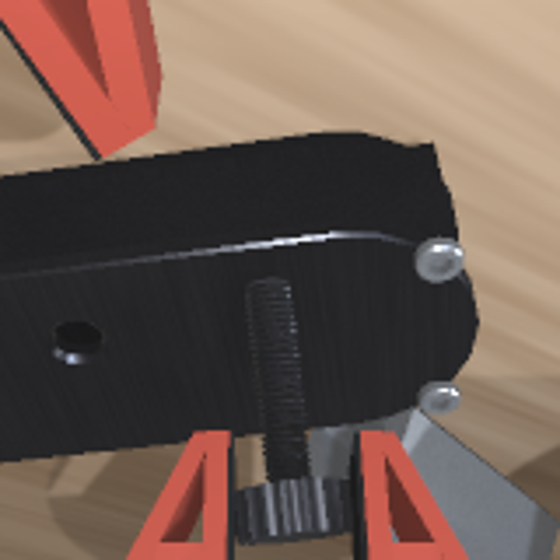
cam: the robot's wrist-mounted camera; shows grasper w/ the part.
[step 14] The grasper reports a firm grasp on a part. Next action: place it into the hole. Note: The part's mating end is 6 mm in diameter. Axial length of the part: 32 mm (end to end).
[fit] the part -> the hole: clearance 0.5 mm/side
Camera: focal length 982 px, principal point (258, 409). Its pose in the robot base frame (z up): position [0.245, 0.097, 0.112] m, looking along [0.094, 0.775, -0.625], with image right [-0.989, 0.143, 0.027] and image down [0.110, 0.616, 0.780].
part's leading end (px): (266, 285)
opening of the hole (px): (78, 343)
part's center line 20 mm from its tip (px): (284, 440)
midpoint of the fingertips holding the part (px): (293, 452)
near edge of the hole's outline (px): (77, 325)
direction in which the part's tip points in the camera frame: [-0.11, -0.97, 0.21]
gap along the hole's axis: 1.5 mm
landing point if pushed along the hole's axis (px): (266, 277)
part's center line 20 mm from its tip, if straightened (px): (272, 409)

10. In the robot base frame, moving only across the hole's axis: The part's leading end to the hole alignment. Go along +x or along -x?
+x

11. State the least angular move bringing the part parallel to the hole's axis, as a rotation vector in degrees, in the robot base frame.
[27, 1, 0]

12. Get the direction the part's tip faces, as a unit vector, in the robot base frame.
[0.02, -0.45, -0.89]

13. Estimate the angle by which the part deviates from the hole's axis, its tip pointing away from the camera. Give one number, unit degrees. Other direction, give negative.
-26

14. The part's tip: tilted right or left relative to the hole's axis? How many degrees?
7° left

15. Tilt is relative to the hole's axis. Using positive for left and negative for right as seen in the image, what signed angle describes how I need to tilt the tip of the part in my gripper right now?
-7°

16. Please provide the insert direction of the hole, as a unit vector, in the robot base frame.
[0.00, 0.00, -1.00]

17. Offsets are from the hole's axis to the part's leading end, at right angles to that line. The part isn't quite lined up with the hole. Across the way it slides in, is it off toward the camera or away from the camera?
toward
